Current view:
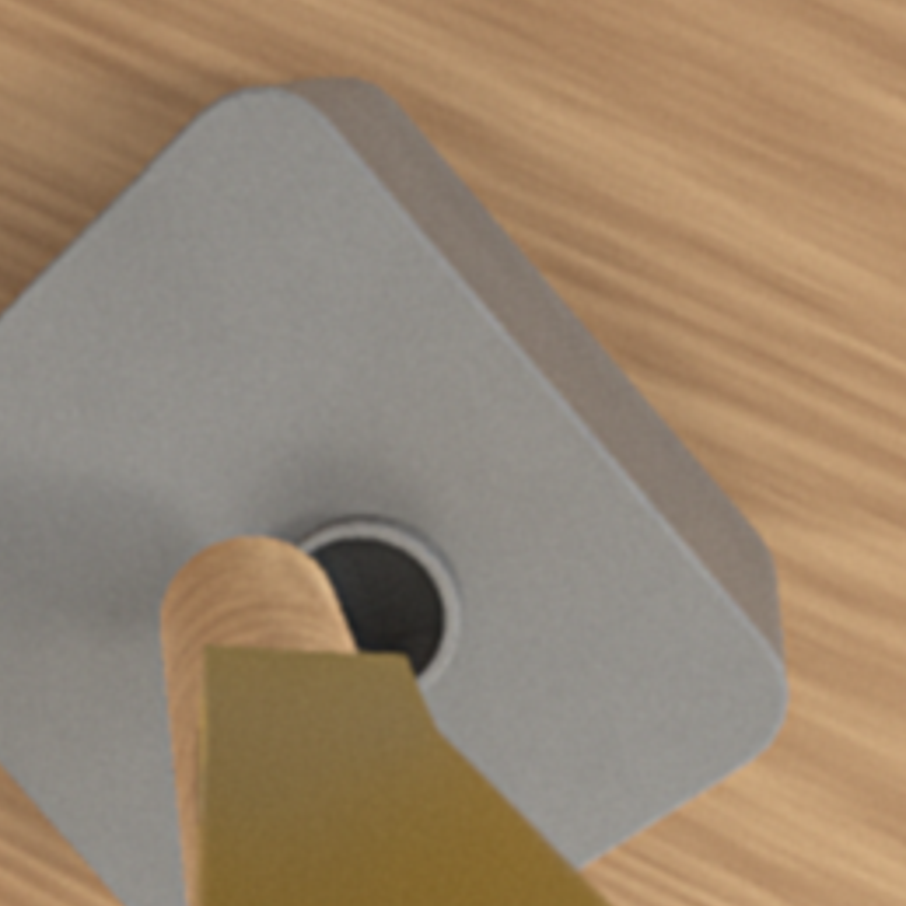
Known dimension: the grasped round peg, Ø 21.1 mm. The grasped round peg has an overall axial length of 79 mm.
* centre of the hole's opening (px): (360, 617)
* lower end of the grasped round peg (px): (248, 620)
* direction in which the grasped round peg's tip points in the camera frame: [0.02, -0.38, 0.93]
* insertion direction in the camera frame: [0.33, -0.35, 0.88]
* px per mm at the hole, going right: 7.8
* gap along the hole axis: 18.6 mm
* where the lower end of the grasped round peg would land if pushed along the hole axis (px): (282, 576)
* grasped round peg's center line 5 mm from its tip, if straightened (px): (237, 633)
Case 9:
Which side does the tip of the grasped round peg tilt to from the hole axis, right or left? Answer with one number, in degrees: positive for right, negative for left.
-19
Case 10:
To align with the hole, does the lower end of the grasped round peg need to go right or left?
right
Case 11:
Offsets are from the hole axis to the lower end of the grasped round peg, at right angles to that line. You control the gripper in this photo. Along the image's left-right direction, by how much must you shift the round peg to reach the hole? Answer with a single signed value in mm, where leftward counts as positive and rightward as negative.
-10.4 mm
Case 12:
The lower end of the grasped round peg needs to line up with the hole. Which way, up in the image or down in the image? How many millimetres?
down, 4.4 mm
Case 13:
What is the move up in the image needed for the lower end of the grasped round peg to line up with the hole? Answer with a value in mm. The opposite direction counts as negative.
-4.4
